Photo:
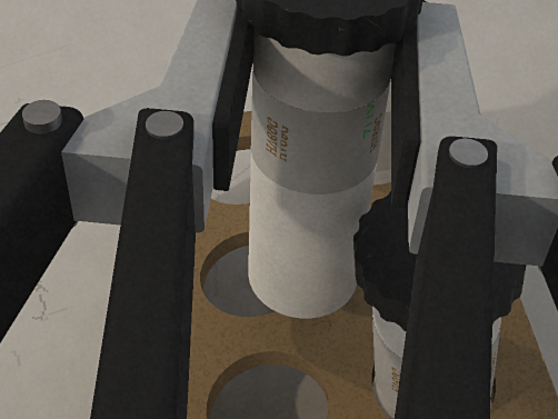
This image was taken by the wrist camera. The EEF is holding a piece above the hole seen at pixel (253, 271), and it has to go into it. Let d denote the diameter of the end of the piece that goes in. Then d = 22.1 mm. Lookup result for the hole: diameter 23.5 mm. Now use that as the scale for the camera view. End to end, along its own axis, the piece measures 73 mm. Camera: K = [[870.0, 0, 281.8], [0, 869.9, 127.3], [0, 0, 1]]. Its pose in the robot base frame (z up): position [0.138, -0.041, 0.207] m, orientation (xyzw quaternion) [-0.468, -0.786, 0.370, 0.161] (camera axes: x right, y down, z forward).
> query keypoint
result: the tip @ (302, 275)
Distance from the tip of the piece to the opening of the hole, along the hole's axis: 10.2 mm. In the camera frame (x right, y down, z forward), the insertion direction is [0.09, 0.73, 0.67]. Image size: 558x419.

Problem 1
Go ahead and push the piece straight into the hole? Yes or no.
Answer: No. Swing the piece's back end 8° left, pivoting on its tip. Move the piece 10.2 mm left and 11.0 mm away from the camera. Then slide it straight in.
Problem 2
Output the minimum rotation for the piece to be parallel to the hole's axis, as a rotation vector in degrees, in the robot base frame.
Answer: [7, 4, 0]
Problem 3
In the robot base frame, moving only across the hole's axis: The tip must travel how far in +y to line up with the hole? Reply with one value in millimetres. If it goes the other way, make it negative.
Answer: -14.8
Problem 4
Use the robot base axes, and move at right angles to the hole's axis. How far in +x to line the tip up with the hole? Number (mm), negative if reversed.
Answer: -2.3
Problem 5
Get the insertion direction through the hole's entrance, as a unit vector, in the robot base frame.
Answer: [0.00, 0.00, -1.00]
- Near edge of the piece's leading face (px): (310, 316)
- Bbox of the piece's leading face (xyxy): [253, 237, 351, 316]
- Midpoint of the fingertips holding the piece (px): (325, 27)
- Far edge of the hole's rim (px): (247, 231)
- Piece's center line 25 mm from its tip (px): (310, 190)
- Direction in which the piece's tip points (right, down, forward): [-0.04, 0.73, 0.68]
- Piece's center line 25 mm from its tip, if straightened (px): (292, 190)
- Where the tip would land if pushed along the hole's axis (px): (306, 305)
